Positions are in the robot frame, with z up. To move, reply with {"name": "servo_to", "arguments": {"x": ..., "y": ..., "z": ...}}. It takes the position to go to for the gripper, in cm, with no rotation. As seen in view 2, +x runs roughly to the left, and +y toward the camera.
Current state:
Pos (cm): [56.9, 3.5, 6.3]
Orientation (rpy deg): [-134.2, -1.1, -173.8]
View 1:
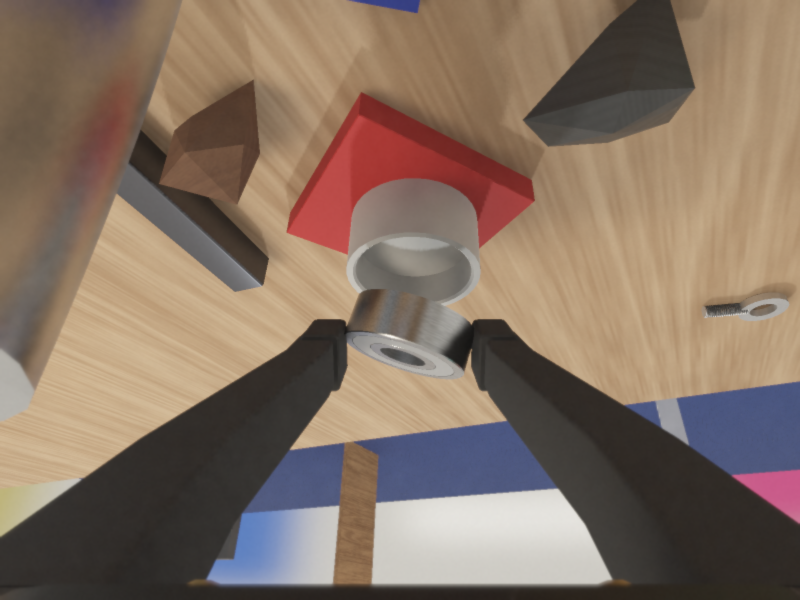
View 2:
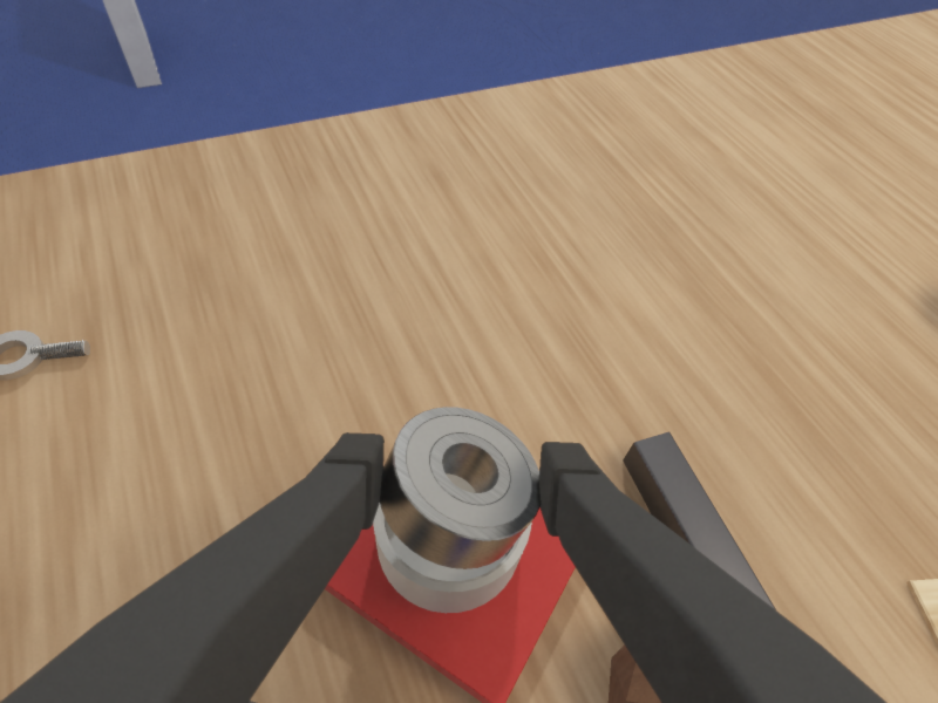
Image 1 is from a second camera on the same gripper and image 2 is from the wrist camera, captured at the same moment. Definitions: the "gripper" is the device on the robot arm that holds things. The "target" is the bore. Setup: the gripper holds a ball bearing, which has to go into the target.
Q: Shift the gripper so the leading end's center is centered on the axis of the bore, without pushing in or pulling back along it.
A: {"name": "servo_to", "arguments": {"x": 56.8, "y": 3.0, "z": 6.3}}
